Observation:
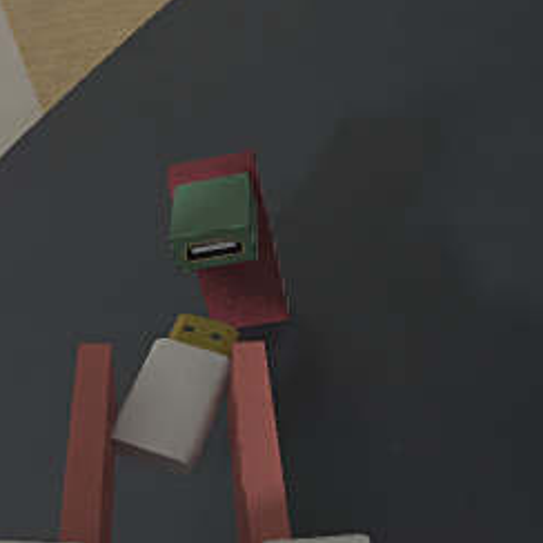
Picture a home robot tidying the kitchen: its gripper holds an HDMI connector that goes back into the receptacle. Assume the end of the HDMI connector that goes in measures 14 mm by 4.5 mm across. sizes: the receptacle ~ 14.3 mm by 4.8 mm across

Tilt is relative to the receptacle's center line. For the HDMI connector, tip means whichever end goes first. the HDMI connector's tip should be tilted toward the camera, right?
no
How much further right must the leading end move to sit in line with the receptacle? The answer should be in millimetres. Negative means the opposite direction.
0.1
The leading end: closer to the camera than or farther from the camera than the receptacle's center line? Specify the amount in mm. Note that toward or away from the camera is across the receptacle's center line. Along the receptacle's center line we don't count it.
farther, 0.1 mm
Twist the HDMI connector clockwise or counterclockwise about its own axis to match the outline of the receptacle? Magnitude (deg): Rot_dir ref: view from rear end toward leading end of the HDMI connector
counterclockwise, 15.0°
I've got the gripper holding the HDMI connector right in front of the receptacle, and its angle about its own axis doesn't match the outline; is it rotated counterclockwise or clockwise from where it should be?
It's rotated 15.0° clockwise from where it should be.
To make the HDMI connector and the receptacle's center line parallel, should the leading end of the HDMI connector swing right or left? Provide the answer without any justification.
left
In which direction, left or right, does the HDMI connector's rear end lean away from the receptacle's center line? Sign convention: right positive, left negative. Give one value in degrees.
-17.1
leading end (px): (209, 324)
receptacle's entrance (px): (213, 249)
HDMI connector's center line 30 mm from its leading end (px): (157, 437)
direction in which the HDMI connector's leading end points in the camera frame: [0.36, -0.68, 0.64]
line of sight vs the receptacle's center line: 36.6°
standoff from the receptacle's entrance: 27.7 mm
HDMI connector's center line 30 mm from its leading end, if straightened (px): (202, 431)
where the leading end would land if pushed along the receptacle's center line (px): (213, 249)
